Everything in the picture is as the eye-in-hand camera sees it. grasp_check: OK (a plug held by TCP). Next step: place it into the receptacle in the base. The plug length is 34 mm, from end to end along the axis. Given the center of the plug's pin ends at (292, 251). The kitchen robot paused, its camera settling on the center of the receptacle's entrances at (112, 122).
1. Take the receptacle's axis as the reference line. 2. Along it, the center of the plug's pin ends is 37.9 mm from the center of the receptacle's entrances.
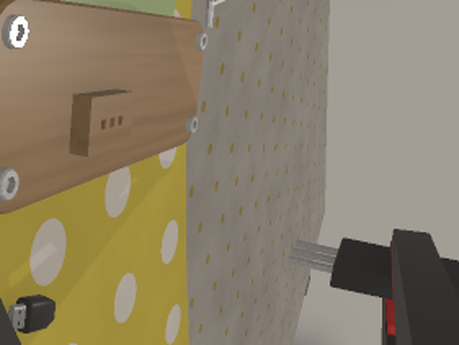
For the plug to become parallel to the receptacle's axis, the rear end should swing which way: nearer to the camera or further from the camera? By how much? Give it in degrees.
1° nearer
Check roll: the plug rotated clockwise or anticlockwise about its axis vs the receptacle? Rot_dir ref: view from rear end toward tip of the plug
Anticlockwise
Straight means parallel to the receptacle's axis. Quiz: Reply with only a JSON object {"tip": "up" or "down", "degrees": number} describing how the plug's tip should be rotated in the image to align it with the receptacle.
{"tip": "down", "degrees": 3}
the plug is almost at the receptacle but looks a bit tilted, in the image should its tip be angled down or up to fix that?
its tip should be angled down.
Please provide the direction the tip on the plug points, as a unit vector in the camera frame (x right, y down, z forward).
[-0.98, -0.20, 0.05]
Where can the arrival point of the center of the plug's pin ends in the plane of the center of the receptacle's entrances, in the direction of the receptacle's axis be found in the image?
(102, 213)
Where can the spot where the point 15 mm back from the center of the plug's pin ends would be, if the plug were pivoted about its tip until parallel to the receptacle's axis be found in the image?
(375, 264)
